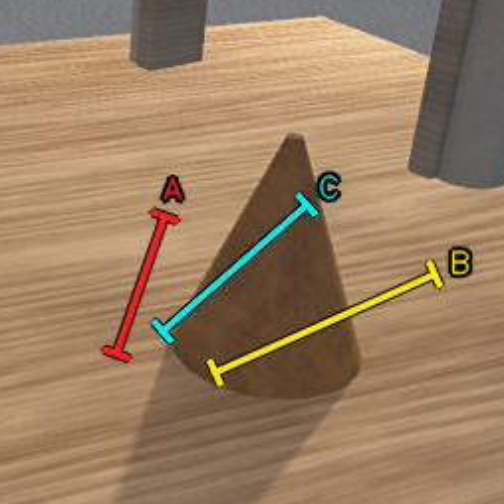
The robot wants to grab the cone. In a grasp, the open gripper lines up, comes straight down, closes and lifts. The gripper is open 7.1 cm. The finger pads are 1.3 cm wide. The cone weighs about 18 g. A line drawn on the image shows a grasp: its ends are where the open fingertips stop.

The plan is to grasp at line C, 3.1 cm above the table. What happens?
It's held firmly, and lifts cleanly.
